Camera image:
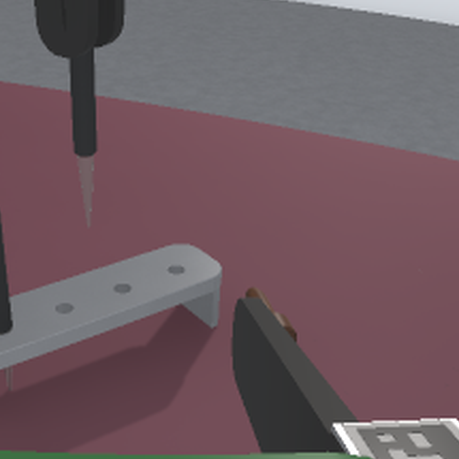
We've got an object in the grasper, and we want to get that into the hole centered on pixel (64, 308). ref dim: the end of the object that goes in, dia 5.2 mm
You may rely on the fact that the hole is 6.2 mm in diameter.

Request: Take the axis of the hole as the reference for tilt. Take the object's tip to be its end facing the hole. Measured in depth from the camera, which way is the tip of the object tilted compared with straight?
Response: Away from the camera

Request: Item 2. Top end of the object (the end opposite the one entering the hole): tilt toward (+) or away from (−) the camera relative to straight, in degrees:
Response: 3°

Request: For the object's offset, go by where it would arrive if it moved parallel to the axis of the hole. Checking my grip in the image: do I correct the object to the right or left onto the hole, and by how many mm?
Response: Left, 9.3 mm

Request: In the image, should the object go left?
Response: Yes
